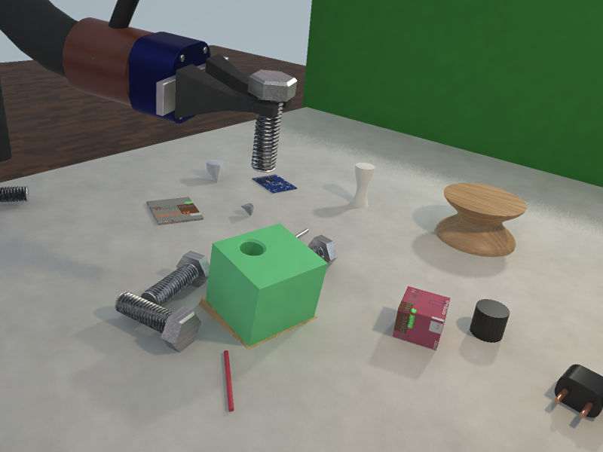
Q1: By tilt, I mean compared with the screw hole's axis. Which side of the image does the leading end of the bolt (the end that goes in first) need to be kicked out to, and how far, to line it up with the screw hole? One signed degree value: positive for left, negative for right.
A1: 2°

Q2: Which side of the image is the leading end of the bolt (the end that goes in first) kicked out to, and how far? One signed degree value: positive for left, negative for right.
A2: -2°

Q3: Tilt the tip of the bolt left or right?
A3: Left

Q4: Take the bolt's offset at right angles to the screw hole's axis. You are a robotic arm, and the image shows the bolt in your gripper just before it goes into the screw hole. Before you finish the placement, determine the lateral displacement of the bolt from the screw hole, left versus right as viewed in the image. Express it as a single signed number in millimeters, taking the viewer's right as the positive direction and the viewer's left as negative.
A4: -1.8 mm
